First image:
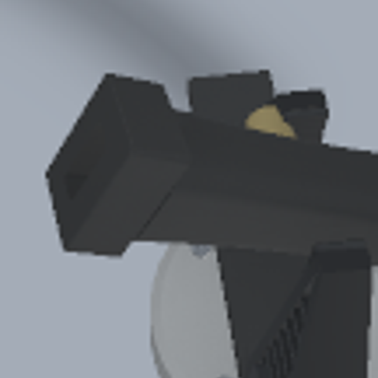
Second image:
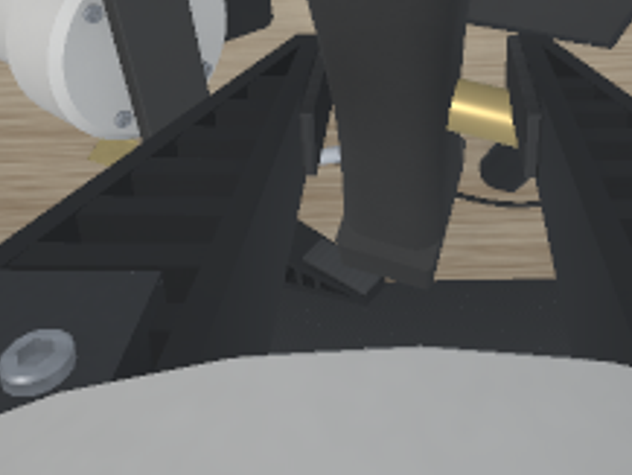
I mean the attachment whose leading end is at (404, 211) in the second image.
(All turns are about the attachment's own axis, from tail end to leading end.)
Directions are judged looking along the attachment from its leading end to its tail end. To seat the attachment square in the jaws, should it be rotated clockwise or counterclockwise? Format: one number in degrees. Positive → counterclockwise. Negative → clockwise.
-15.6
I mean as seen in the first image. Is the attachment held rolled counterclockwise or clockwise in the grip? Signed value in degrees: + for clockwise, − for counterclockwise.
-15.6
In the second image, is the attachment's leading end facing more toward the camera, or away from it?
Away
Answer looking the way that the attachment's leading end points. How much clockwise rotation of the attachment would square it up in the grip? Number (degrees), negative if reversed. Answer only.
-15.6
